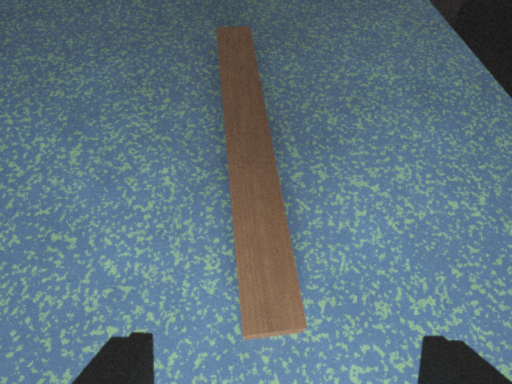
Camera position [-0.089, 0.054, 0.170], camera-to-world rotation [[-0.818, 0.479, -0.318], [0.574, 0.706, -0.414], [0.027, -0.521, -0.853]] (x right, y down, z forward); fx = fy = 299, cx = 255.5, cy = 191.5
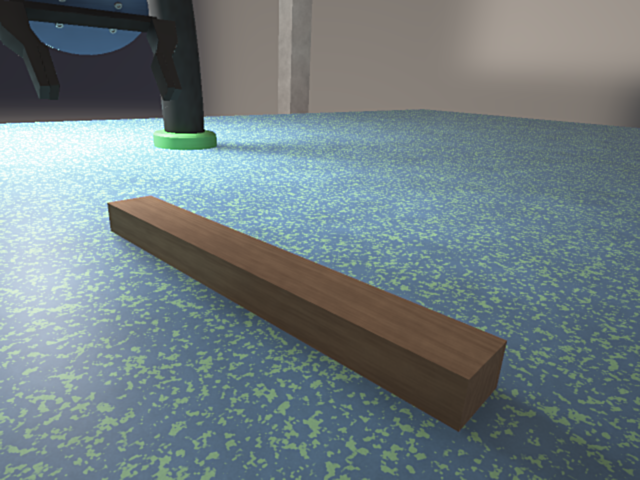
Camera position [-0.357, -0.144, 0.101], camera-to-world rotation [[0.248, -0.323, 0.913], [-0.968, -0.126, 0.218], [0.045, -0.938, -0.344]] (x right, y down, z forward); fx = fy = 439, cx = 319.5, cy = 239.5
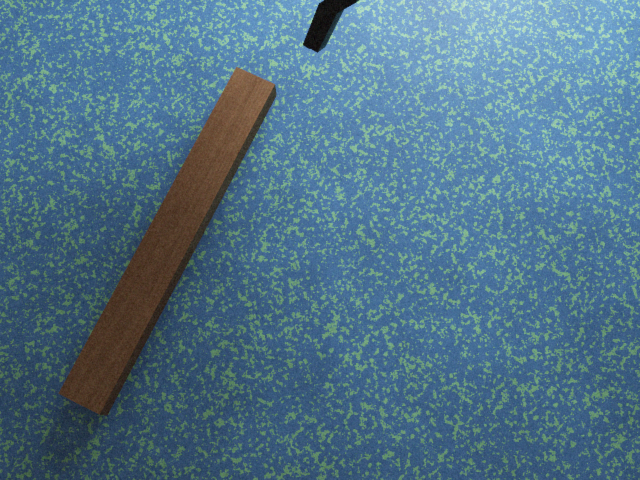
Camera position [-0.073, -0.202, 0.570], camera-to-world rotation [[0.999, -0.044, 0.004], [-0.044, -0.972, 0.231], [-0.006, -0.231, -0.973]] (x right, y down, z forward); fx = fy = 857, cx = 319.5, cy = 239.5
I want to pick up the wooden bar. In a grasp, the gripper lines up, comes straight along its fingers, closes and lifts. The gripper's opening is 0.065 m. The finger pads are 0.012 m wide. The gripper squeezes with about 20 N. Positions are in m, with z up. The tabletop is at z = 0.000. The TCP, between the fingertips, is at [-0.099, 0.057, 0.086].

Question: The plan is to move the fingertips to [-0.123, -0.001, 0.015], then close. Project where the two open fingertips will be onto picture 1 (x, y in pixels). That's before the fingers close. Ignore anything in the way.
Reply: [181, 238] and [299, 240]

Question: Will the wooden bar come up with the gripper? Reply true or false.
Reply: true
